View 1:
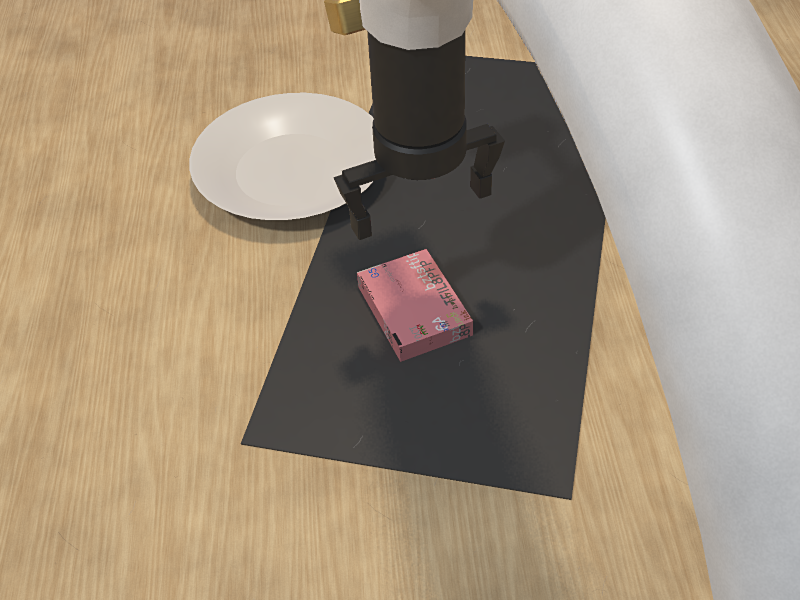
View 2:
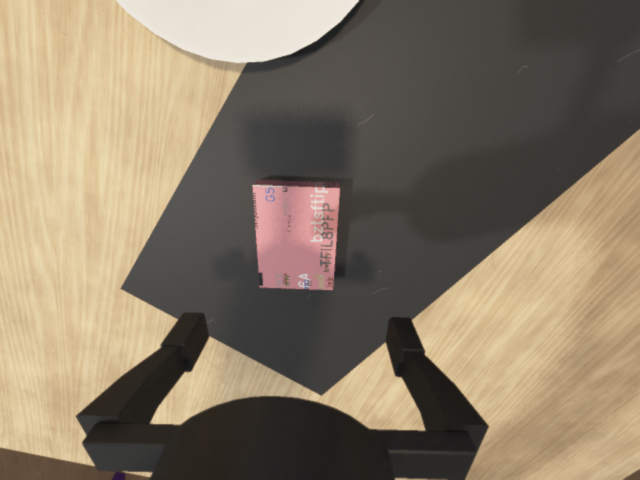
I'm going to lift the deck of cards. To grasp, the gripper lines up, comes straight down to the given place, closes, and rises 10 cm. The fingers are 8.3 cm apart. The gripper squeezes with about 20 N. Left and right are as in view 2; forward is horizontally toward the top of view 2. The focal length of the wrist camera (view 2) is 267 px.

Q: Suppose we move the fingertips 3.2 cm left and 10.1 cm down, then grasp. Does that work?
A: No.

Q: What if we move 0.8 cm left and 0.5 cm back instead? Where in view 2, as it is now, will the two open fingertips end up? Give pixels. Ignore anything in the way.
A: (192, 333) and (368, 338)

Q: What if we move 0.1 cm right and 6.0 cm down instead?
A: (243, 262) and (368, 264)

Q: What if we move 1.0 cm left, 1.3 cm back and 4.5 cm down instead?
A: (223, 291) and (353, 294)

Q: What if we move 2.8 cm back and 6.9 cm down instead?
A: (250, 288) and (362, 290)

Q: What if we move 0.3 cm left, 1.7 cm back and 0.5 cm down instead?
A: (210, 345) and (374, 349)

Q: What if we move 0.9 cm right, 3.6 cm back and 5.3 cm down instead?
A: (258, 312) and (377, 315)

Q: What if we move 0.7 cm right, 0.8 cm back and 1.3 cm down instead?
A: (234, 319) and (393, 323)

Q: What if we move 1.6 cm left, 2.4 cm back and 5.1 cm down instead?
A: (219, 299) and (342, 302)
